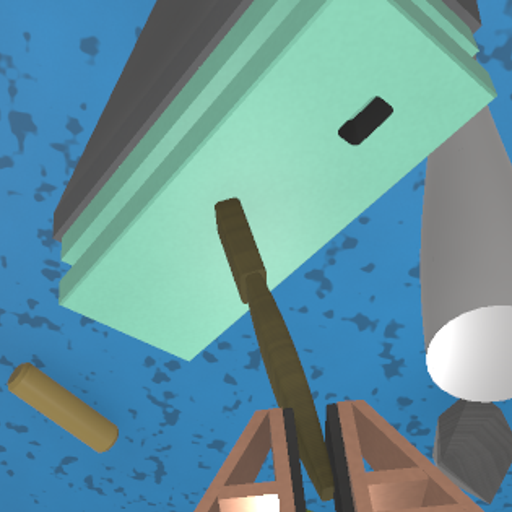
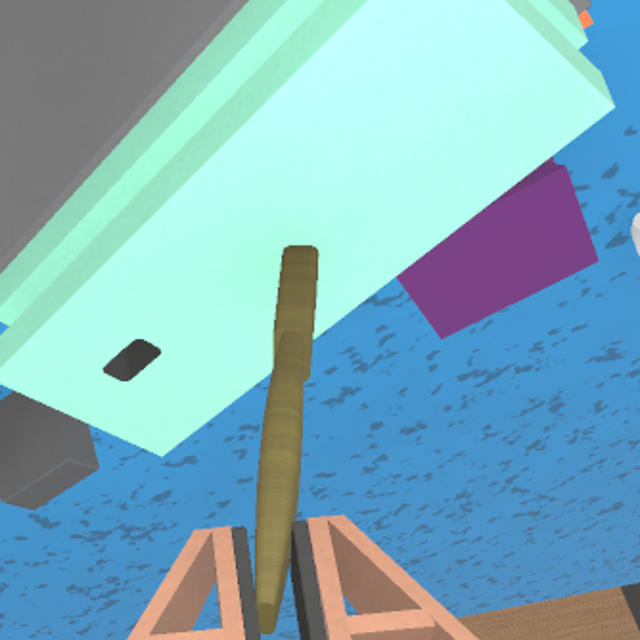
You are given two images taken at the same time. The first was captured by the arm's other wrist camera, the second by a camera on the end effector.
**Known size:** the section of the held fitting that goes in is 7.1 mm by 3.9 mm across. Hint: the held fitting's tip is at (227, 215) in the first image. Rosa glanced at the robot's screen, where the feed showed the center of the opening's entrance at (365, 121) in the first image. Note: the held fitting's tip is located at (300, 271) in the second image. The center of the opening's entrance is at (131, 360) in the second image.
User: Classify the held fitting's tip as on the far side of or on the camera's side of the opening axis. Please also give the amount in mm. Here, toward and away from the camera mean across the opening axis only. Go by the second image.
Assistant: camera's side, 11.8 mm
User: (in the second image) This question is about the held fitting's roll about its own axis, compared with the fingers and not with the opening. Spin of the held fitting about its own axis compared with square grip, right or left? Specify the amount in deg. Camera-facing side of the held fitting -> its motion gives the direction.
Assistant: right, 1°
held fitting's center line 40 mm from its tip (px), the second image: (271, 557)
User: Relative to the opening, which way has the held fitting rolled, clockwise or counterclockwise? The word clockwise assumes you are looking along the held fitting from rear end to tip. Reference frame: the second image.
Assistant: counterclockwise
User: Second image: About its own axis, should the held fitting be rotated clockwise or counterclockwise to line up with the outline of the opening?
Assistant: clockwise
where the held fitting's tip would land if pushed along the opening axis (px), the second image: (299, 265)
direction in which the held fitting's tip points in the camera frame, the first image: [-0.26, -0.87, 0.43]
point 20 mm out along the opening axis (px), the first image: (392, 224)
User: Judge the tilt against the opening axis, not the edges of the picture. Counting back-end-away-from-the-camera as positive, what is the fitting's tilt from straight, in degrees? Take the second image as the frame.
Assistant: -8 degrees
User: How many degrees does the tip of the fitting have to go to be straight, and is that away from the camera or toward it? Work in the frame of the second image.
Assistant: 8°, toward the camera
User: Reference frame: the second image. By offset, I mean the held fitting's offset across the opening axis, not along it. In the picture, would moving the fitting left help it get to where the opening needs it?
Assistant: Yes
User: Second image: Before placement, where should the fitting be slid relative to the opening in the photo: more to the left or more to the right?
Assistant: It should be slid more to the left.
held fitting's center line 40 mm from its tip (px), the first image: (311, 448)
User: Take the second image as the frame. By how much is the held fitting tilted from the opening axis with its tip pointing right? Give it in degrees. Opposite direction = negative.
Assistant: +10
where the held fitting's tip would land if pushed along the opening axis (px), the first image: (227, 211)
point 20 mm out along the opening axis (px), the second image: (140, 497)
